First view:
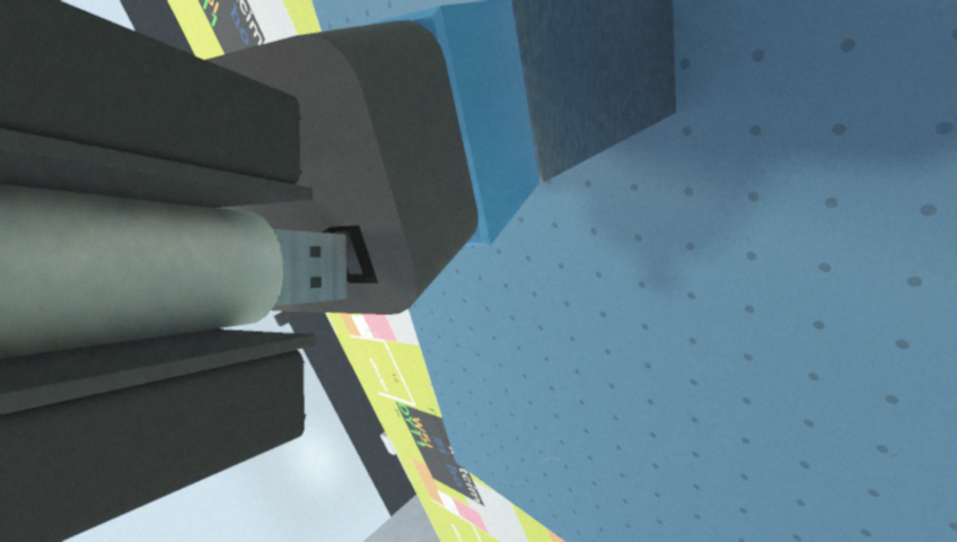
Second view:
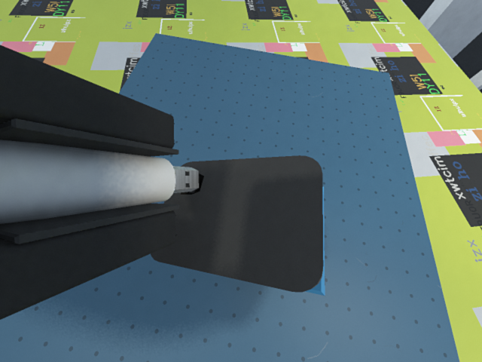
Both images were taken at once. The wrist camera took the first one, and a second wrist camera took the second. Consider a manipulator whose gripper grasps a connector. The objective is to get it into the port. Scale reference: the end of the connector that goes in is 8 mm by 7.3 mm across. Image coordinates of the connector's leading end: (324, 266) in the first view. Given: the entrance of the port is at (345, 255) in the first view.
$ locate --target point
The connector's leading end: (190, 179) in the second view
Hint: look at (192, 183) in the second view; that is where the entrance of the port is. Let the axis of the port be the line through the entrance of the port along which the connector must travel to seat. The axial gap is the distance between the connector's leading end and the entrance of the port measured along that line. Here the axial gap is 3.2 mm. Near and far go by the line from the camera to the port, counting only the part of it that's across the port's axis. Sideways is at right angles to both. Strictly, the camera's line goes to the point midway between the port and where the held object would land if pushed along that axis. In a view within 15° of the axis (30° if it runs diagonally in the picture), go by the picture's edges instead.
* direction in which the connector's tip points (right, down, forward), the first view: [0.40, -0.02, 0.91]
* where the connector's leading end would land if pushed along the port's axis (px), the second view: (195, 183)

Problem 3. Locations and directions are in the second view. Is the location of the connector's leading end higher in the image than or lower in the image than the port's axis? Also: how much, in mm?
higher, 1 mm
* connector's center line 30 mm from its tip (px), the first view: (44, 270)
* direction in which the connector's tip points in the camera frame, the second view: [0.40, -0.02, 0.91]
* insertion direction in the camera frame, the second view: [0.36, 0.45, 0.82]
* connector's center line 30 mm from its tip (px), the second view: (86, 180)

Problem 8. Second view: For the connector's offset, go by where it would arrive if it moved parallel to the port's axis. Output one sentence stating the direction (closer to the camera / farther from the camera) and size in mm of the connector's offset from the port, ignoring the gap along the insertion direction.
The connector is 1 mm closer to the camera.

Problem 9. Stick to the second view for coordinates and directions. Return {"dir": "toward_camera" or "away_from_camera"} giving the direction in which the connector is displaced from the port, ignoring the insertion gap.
{"dir": "toward_camera"}

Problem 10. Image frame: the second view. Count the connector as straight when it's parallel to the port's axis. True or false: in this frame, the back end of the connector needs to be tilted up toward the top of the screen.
True
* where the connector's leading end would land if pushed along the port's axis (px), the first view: (339, 255)

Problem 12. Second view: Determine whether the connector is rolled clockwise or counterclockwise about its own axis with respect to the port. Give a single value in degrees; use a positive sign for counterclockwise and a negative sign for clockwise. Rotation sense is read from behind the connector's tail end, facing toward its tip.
0
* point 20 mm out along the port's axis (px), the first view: (230, 345)

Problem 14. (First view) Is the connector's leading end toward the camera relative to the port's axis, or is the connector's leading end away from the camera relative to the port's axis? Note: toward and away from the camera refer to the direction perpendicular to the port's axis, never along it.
away

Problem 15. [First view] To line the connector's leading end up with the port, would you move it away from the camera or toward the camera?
toward
